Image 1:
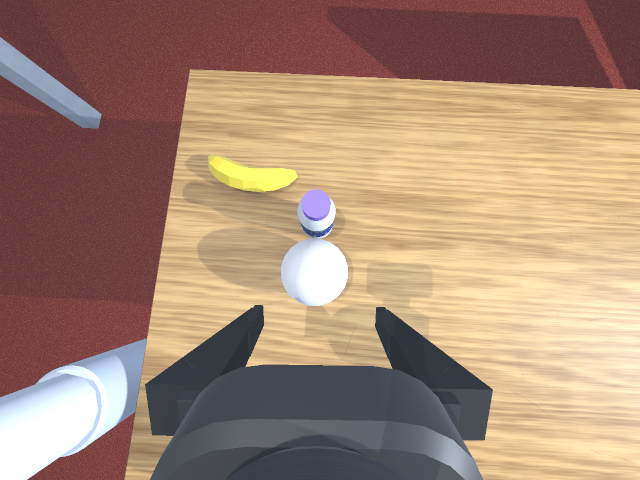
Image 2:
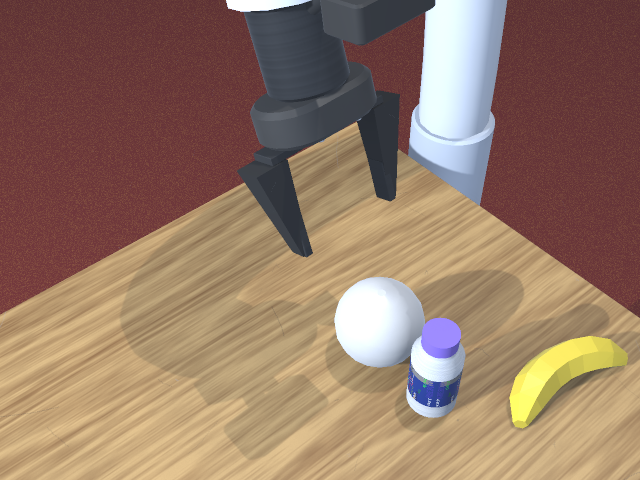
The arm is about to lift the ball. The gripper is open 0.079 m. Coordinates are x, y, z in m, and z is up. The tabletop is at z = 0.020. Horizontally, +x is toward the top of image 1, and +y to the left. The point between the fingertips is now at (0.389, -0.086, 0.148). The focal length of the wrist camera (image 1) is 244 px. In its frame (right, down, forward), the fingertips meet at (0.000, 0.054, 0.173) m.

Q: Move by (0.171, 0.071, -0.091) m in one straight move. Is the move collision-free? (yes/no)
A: no
